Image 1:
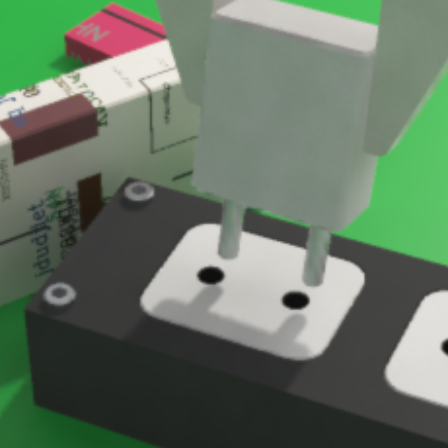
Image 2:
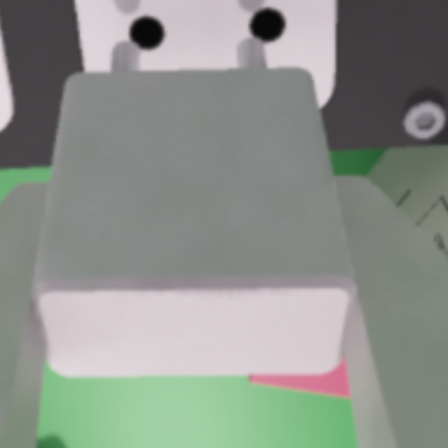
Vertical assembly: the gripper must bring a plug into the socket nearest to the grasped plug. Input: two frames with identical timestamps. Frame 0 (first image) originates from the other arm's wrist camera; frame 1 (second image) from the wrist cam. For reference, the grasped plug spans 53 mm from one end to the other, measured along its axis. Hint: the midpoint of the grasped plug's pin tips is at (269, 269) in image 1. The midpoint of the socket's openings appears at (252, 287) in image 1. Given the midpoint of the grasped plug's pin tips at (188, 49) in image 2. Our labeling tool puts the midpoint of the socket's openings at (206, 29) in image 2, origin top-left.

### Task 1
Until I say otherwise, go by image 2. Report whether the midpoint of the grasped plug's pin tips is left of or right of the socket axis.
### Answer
Left
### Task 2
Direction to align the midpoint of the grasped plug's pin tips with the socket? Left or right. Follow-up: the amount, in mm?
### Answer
Right, 3.0 mm
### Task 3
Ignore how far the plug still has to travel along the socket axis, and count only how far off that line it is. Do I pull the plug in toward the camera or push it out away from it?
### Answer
Pull it in toward the camera, 1.3 mm.
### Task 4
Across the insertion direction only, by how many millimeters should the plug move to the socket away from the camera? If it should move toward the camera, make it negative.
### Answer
-1.3 mm
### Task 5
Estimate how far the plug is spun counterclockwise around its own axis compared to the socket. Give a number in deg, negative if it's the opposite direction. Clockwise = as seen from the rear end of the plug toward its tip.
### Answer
-3
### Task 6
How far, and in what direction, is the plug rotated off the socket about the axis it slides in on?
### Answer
3 degrees clockwise
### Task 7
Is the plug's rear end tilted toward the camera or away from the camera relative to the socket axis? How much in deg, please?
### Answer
Away, 15°
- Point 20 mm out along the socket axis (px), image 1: (254, 212)
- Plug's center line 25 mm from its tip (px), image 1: (285, 156)
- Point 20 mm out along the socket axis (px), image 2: (209, 76)
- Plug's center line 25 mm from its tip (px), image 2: (190, 159)
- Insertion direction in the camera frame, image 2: [0.03, -0.48, 0.88]
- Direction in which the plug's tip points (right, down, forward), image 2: [0.01, -0.69, 0.73]
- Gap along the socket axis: 5.1 mm
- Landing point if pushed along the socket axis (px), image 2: (188, 38)
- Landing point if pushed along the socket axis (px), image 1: (268, 288)
